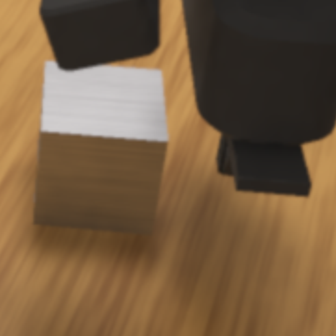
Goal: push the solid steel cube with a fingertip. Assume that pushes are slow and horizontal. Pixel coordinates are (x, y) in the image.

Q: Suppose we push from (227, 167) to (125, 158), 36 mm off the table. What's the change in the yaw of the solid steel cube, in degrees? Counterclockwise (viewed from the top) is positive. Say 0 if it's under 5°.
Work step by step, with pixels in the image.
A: In the image, it goes mostly left.
The center of mass is at (97, 146). Projected to the push's height, it's at (100, 123).
The push's line passes below the center of mass.
Pushing left, below the center of mass, turns it clockwise.
Answer: -17
